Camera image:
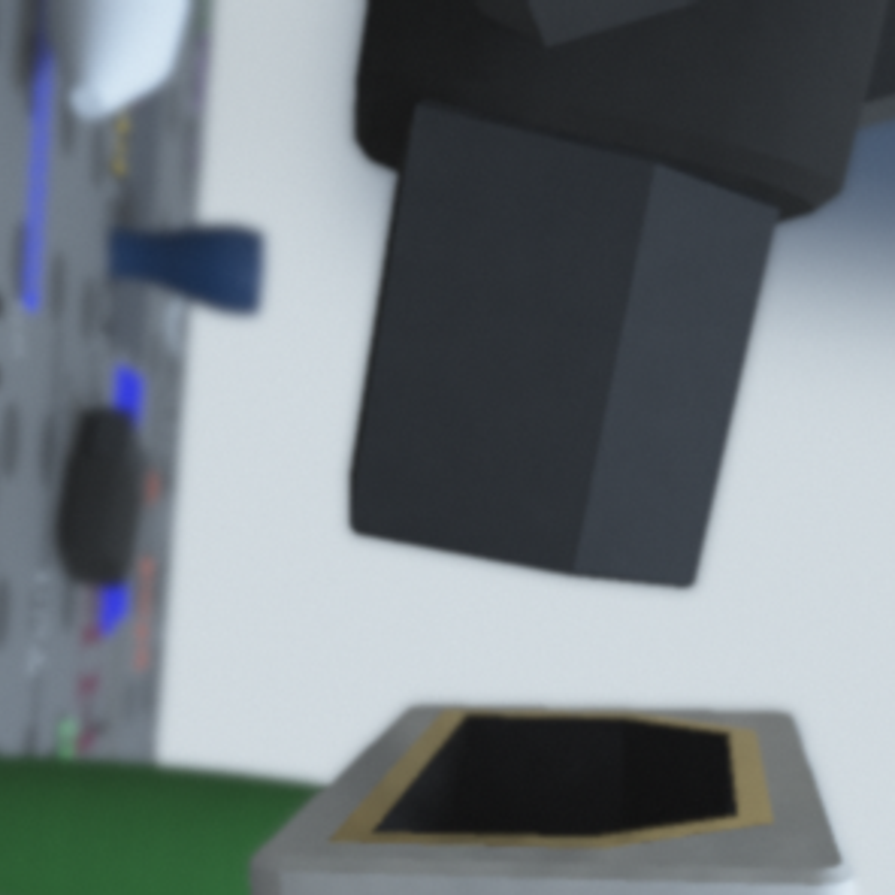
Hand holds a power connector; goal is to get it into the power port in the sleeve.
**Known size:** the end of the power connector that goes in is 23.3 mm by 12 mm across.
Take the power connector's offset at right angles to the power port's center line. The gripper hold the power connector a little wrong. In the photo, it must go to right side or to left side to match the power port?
Right side
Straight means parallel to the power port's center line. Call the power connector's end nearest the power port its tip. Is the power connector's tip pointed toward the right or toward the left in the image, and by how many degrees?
Toward the left, 11°
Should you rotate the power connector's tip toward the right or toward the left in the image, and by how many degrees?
Toward the right, 11°
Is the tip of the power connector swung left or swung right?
It's swung left.
